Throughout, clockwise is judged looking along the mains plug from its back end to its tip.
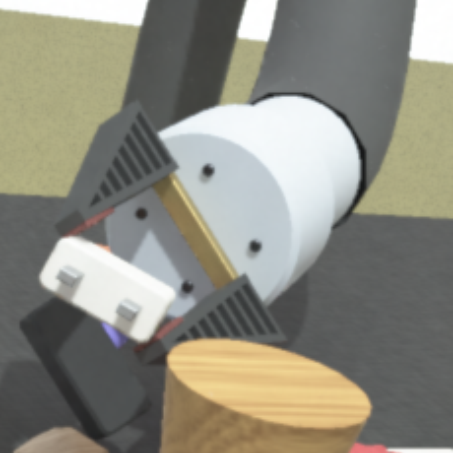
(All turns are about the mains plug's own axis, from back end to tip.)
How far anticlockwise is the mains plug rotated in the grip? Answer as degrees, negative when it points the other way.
-28
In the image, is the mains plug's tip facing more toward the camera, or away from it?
toward
